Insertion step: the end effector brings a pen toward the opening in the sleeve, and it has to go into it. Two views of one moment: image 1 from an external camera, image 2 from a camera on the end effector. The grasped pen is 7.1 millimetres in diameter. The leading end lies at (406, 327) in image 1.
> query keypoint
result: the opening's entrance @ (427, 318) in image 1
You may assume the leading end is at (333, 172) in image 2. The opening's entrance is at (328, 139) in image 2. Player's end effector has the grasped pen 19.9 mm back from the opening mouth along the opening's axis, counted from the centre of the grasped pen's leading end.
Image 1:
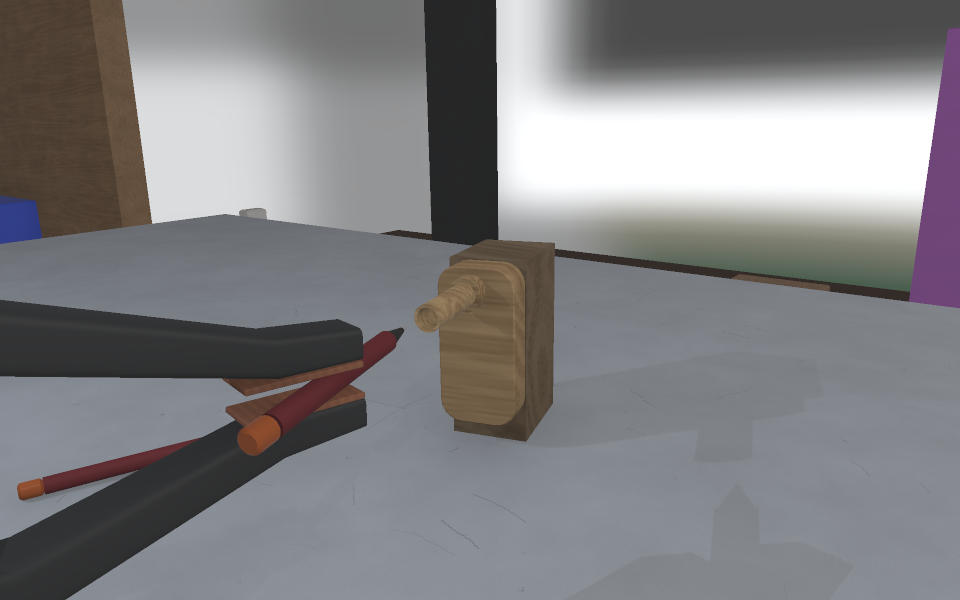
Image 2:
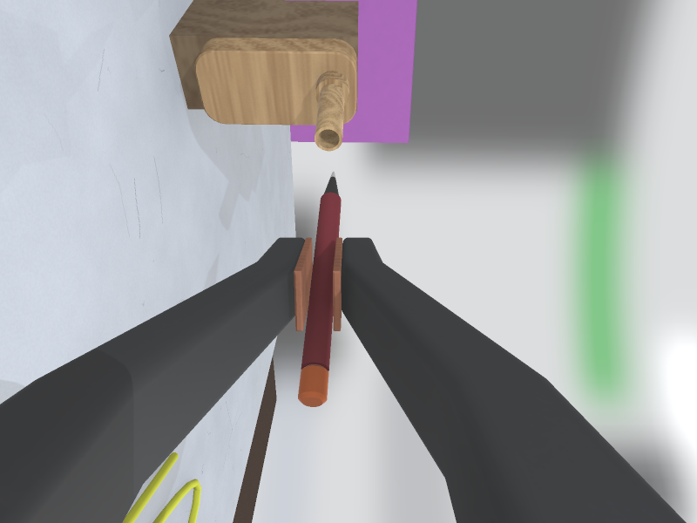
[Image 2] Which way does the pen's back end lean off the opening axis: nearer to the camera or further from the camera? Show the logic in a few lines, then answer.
If it were straight, the pen would be seen about 36° from end-on
It's seen about 38° from end-on
Its back end leans 38 - 36 = 2° further from the camera, so its leading end points nearer to the camera
Final answer: Further

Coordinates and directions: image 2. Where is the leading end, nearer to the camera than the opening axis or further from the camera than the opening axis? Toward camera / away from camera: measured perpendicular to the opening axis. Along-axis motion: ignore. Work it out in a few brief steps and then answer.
Image 2: leading end at (333, 172), opening at (328, 139)
Image 1: leading end at (406, 327), opening at (427, 318)
Let g be the gap along the axis, d the offset away from image 2's camera, and s the offset to the right in image 2
s ≈ 2.8 mm
In image 2 it looks 11.4 mm out along the axis: 0.53 g + 0.85 d - 0.01 s = 11.4
In image 1 it looks 7.7 mm out along the axis: 0.5 g - 0.67 d - 0.55 s = 7.7
Solving: g = 19.9 mm, d = 1.0 mm
Final answer: Further

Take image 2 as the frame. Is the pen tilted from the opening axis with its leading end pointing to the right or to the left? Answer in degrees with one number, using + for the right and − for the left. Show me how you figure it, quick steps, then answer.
Leading end at (333, 172)
50 mm back along its center line: (323, 278)
If it were straight, that would be at (326, 273)
The difference has a component of 2.7 px to the left
At about 3.43 px/mm, that's 2.7 / 3.43 = 0.8 mm
Its back end leans asin(0.8 / 50) = 1° that way, so its leading end points to the right
Final answer: 1
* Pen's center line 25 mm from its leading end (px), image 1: (373, 351)
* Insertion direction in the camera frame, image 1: [0.36, -0.24, 0.90]
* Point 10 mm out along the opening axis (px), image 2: (327, 153)
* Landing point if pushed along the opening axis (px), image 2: (335, 142)
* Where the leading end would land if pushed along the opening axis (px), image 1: (430, 311)

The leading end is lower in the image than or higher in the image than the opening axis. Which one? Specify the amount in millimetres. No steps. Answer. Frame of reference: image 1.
2.7 mm higher

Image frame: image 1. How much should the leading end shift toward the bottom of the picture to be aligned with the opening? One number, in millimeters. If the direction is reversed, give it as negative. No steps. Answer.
2.7
